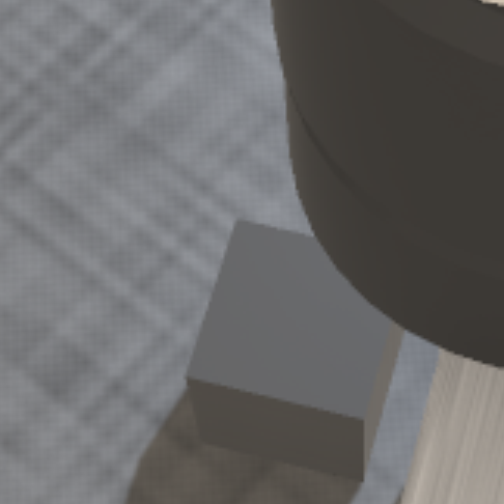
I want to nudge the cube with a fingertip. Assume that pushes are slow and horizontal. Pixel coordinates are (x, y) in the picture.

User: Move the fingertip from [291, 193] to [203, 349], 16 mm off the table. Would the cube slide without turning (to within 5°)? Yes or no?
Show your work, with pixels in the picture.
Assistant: In the picture, it goes mostly down.
The center of mass is at [301, 353].
The push's line passes left of the center of mass.
Pushing down, left of the center of mass, turns it counterclockwise.
Answer: No
